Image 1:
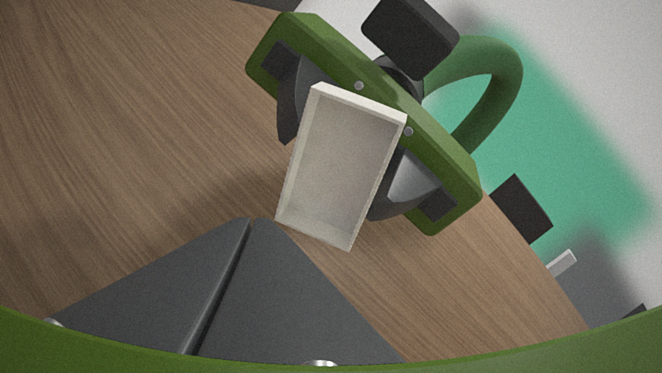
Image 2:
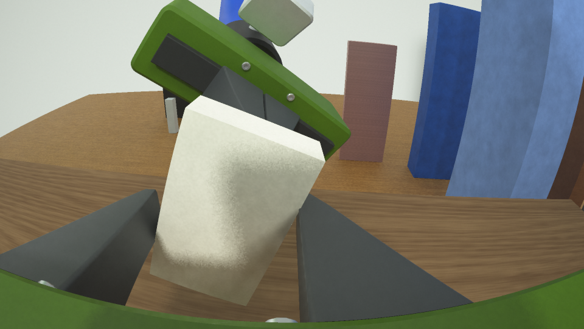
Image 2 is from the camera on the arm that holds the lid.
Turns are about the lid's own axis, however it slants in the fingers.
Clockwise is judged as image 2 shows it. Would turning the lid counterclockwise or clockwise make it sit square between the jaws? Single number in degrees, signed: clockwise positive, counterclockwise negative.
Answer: -22

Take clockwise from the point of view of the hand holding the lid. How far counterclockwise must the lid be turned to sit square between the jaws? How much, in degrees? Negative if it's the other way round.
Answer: 22

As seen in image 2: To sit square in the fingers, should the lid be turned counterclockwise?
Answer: yes

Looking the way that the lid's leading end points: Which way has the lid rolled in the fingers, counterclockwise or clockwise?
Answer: clockwise
